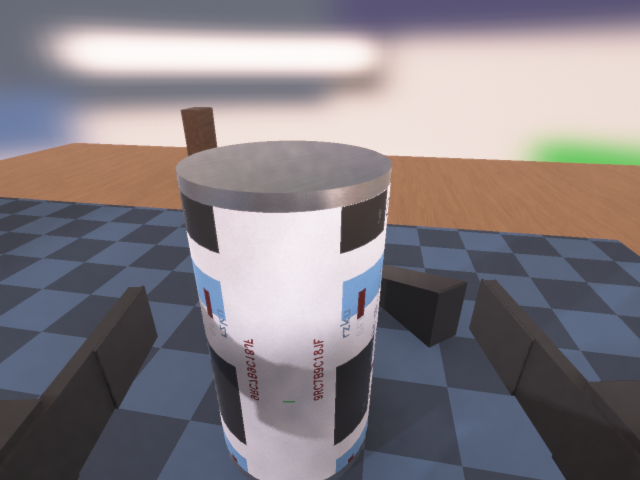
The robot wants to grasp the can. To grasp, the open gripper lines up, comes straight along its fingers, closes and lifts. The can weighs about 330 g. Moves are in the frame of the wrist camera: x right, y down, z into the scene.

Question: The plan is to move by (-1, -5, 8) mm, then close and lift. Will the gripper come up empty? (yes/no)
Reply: no

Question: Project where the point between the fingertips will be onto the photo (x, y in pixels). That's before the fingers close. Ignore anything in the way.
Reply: (313, 290)

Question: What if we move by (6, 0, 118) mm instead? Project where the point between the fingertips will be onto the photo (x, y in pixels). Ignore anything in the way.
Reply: (326, 273)

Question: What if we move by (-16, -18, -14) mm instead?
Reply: (261, 254)
